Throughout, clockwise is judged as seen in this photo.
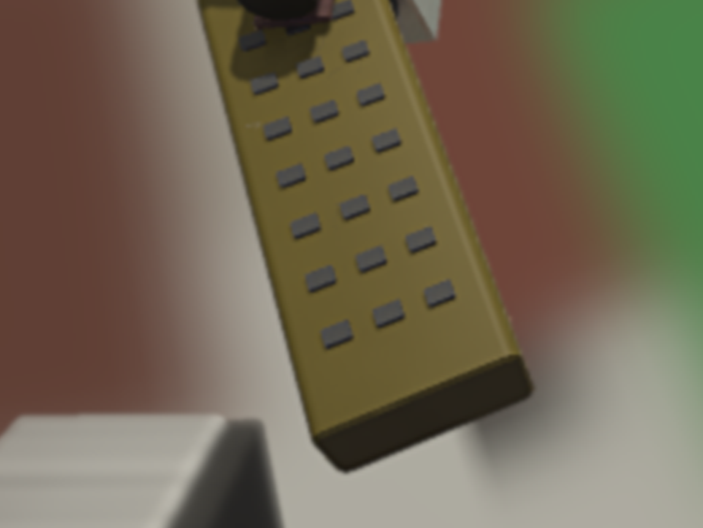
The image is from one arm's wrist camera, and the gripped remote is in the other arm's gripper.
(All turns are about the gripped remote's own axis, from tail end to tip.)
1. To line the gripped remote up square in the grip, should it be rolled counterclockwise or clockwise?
Counterclockwise

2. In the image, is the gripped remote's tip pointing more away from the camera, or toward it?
Toward
